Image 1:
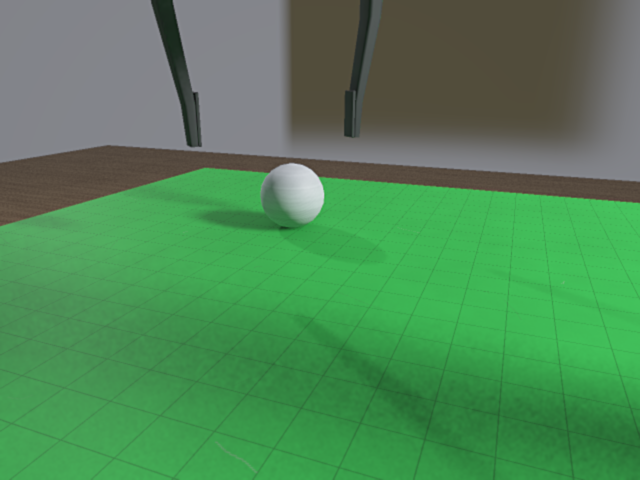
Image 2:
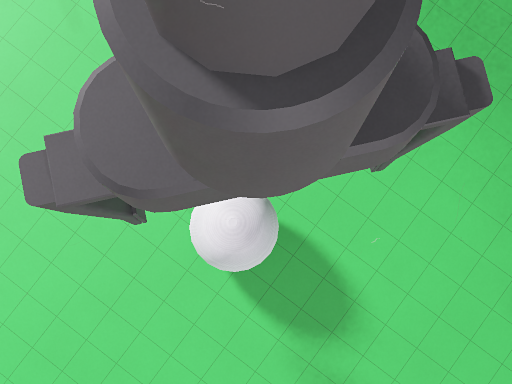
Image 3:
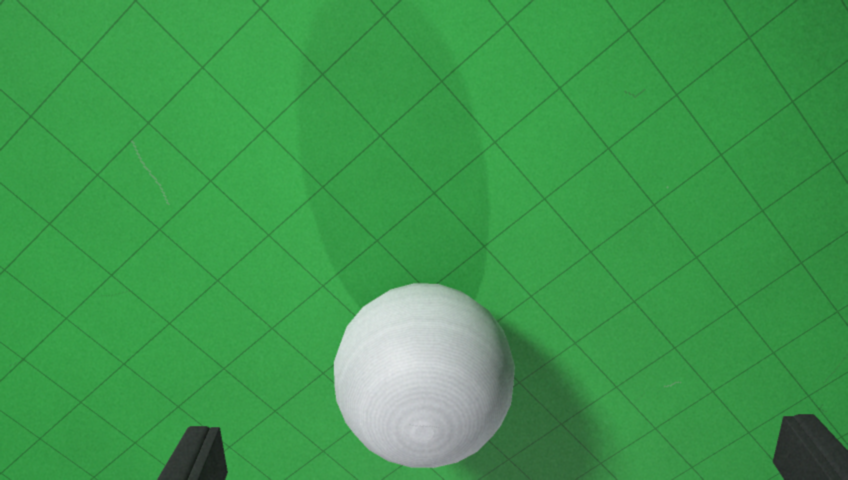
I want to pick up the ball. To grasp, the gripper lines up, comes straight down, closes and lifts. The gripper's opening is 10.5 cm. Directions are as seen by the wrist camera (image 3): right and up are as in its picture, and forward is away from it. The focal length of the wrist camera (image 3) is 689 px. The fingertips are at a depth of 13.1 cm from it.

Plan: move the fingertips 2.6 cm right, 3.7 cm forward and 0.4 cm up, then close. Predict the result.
A finger hits the ball on the way in.

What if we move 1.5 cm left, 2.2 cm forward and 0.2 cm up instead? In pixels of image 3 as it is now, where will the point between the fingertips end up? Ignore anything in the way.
[422, 403]

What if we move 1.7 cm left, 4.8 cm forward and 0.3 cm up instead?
[413, 378]

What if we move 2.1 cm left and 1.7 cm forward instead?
[394, 420]

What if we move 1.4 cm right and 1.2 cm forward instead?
[562, 426]
